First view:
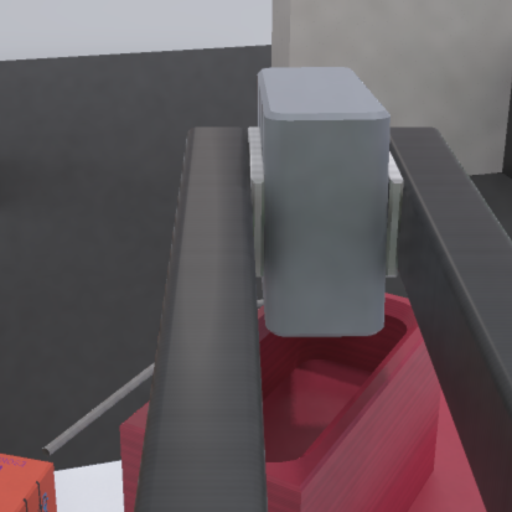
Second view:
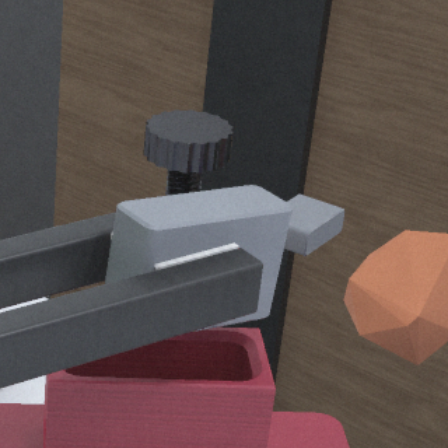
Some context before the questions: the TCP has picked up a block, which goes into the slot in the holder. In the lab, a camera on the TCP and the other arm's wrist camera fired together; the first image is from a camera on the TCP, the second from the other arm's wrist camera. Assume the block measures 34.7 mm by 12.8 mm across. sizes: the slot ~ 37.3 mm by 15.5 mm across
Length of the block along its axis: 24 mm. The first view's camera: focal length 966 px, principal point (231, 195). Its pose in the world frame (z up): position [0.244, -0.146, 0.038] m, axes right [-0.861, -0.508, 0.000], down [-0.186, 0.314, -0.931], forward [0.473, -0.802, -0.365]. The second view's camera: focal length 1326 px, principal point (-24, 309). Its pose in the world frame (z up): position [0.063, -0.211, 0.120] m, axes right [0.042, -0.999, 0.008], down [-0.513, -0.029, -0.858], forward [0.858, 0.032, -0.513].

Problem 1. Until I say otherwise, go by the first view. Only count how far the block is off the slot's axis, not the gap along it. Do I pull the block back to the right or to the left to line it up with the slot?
left

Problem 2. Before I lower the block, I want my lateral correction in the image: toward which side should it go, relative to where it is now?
The left.

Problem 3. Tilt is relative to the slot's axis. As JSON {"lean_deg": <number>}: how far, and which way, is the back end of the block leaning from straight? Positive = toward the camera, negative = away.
{"lean_deg": -6}

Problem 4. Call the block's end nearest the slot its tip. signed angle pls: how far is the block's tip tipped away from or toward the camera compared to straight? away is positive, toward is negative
-6°

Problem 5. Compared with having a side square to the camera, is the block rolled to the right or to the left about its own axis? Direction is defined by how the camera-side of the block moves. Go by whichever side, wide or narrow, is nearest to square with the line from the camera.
Right

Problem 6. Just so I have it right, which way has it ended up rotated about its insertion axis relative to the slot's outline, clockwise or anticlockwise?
Anticlockwise

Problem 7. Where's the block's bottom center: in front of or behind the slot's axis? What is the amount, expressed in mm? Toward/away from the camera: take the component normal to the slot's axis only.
Behind, 4.9 mm

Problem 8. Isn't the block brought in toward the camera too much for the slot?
No

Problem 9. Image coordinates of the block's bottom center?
(313, 281)

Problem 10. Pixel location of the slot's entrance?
(301, 358)

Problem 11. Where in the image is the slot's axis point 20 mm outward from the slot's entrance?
(306, 206)

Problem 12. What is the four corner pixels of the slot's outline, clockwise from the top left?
(161, 416), (311, 284), (416, 311), (287, 460)

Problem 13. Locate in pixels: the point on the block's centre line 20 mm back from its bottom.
(315, 121)

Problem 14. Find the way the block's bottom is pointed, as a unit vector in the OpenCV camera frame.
[0.01, 0.96, 0.27]

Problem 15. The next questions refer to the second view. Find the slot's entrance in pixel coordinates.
(157, 352)

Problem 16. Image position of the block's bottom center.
(185, 316)

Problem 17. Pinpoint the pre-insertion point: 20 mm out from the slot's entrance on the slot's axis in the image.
(165, 265)

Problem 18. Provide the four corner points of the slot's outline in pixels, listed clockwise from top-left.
(63, 330), (245, 335), (256, 377), (65, 371)

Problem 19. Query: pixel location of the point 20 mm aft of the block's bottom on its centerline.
(202, 224)

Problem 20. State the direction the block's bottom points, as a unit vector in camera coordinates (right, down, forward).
[-0.09, 0.88, 0.46]

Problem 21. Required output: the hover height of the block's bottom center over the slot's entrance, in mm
8.1 mm

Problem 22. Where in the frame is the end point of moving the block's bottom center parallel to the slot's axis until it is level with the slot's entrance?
(181, 350)

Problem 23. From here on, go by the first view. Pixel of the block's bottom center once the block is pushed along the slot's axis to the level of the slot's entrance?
(311, 338)

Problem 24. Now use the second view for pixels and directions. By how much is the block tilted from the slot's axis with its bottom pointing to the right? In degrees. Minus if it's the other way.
-4

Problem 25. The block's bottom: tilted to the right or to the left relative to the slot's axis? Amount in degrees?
Left, 4°

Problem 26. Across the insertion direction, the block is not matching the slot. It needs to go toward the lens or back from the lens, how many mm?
Toward the lens, 1.7 mm.

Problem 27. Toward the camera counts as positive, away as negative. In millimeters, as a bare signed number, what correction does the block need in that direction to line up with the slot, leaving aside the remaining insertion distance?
1.7
